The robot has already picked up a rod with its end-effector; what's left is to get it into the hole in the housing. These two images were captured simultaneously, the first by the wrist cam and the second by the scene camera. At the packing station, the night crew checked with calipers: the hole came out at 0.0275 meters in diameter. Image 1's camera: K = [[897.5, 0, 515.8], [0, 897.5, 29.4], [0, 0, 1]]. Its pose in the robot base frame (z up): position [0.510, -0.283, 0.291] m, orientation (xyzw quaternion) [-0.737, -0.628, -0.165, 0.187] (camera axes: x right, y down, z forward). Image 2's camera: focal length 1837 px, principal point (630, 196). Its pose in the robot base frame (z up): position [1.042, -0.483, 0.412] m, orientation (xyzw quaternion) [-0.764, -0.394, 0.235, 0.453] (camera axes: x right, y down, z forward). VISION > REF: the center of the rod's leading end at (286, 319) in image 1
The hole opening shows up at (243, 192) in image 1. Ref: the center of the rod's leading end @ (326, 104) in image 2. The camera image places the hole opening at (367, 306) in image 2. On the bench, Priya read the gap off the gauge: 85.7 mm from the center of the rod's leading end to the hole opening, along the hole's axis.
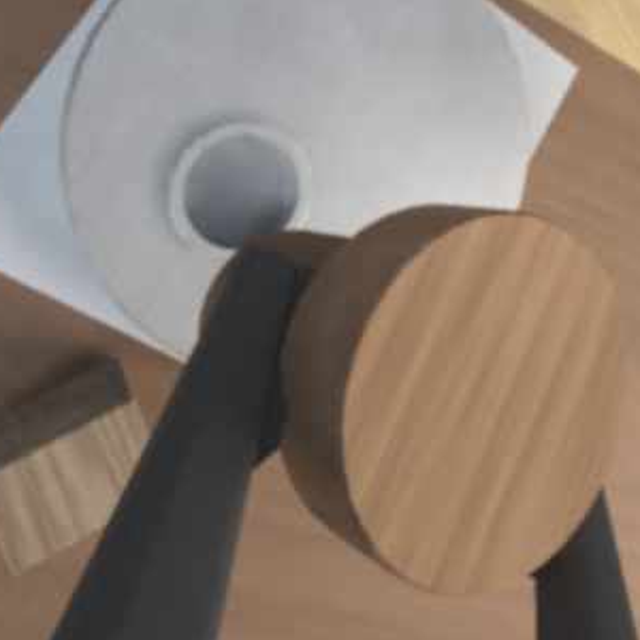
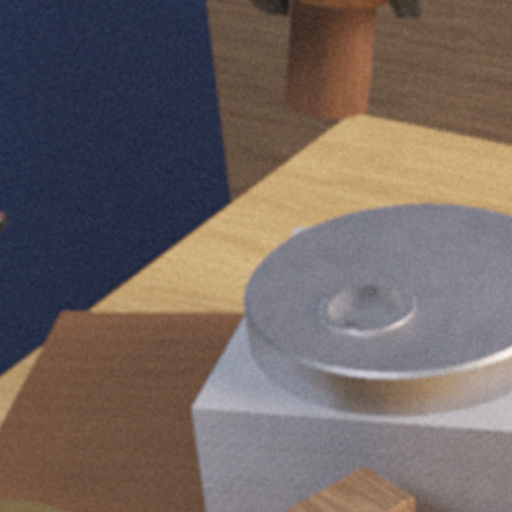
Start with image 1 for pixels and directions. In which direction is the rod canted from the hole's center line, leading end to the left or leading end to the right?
left
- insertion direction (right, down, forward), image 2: [0.00, 0.88, 0.48]
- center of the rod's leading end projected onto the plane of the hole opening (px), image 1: (193, 240)

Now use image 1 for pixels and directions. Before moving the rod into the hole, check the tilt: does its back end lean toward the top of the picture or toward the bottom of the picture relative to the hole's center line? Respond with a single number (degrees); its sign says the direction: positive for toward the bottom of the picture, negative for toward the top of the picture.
-2
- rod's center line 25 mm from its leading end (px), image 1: (370, 348)
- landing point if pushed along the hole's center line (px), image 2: (346, 328)
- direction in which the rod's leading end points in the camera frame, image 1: [-0.62, 0.10, 0.77]

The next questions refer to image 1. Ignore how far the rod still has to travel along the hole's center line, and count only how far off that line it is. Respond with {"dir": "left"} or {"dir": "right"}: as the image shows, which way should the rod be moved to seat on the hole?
{"dir": "right"}

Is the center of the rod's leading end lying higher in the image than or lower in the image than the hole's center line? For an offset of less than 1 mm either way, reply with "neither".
lower

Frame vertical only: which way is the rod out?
Toward the bottom
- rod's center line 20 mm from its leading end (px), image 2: (331, 45)
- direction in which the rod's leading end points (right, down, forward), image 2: [-0.14, 0.92, 0.37]
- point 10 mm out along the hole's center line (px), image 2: (365, 281)
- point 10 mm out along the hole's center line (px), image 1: (252, 196)
